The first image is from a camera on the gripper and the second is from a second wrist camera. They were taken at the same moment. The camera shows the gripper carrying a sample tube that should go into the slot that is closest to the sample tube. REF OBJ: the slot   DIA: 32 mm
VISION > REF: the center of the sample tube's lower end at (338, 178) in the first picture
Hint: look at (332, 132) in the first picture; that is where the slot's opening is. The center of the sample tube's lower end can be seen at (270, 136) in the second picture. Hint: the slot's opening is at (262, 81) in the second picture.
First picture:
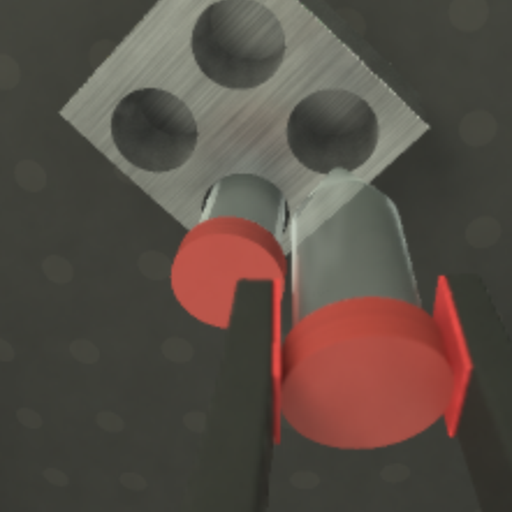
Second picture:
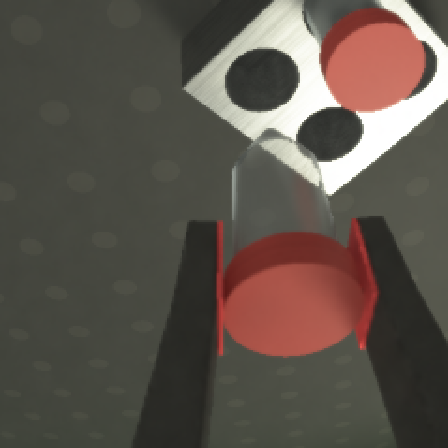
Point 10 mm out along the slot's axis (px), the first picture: (332, 143)
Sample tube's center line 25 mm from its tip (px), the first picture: (345, 226)
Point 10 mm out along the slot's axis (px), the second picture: (265, 94)
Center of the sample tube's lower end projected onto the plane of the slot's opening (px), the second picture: (257, 81)
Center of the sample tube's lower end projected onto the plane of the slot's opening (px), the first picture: (338, 133)
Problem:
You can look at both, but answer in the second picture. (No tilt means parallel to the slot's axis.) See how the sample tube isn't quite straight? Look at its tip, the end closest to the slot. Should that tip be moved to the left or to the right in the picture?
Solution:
Left
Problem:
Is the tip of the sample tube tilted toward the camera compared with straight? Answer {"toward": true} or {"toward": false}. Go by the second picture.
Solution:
{"toward": false}
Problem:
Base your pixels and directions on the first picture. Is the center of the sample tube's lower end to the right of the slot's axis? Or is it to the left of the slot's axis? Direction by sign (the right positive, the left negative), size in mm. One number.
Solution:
2.0
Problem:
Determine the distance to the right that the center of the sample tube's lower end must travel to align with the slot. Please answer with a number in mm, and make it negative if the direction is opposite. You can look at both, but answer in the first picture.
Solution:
-2.0
